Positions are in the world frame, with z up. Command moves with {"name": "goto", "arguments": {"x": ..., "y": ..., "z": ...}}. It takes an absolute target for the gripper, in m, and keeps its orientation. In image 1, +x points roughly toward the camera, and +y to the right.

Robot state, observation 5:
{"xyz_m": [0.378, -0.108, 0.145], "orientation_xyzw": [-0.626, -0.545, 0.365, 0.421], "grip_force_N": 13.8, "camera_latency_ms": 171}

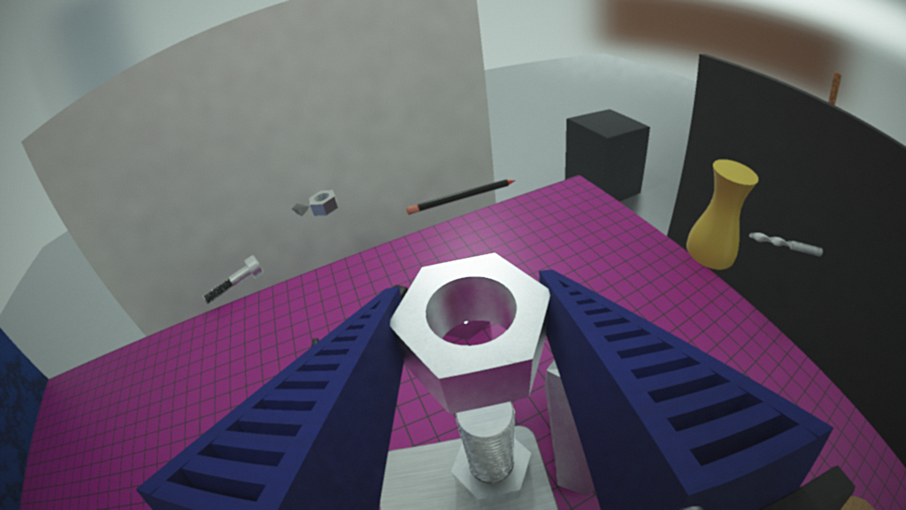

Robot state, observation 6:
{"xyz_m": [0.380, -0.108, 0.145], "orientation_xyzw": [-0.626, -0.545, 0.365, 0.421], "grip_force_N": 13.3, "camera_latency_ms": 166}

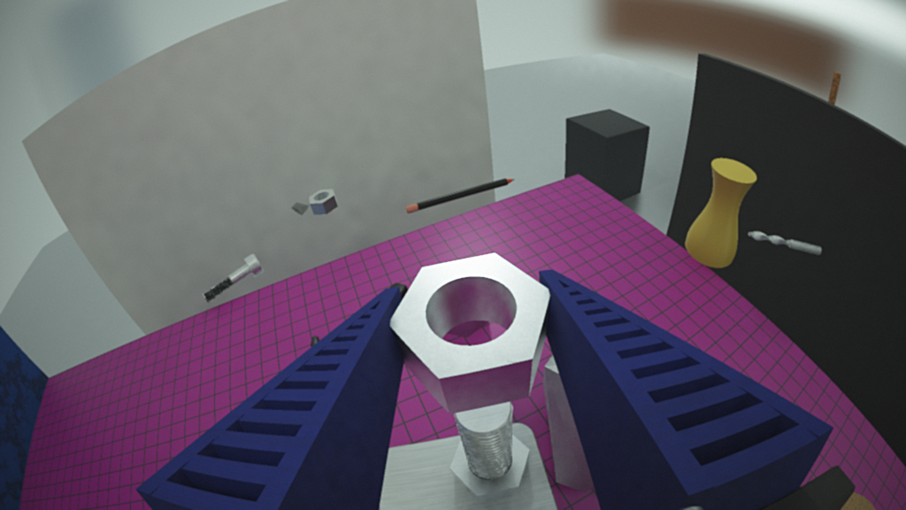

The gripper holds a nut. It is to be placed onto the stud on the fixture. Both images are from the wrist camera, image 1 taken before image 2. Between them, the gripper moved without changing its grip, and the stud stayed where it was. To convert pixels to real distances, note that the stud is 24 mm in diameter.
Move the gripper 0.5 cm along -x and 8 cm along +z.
{"name": "goto", "arguments": {"x": 0.375, "y": -0.108, "z": 0.225}}
